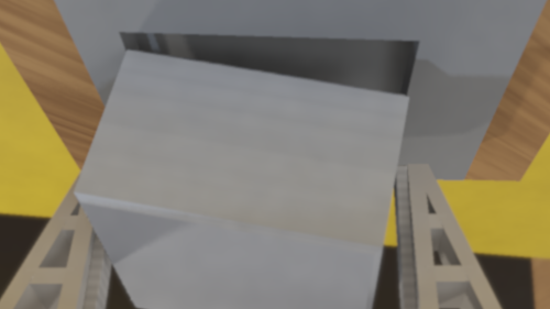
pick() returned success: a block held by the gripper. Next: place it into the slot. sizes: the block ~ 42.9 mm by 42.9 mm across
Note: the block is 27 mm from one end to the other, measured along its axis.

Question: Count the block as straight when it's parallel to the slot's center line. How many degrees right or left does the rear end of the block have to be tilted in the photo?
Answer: 10° right.
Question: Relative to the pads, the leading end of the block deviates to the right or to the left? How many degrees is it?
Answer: Right, 11 degrees
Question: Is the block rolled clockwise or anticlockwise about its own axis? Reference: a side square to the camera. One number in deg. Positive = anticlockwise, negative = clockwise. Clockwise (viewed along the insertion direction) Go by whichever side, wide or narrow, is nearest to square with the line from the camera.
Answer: 10
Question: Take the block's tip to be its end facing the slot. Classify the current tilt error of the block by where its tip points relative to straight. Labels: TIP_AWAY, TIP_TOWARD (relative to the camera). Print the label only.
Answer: TIP_AWAY
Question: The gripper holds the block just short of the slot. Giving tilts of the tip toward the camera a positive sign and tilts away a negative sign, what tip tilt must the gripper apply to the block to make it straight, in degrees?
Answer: +6°
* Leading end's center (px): (274, 143)
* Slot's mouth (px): (275, 107)
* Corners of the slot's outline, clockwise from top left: (118, 31), (419, 40), (390, 163), (165, 157)
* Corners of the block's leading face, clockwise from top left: (136, 49), (403, 94), (382, 217), (175, 181)
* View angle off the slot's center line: 62 degrees
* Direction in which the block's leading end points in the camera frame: [0.18, -0.87, 0.45]
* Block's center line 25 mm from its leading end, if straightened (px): (268, 284)
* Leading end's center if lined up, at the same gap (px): (273, 138)
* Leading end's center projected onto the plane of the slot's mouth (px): (275, 113)
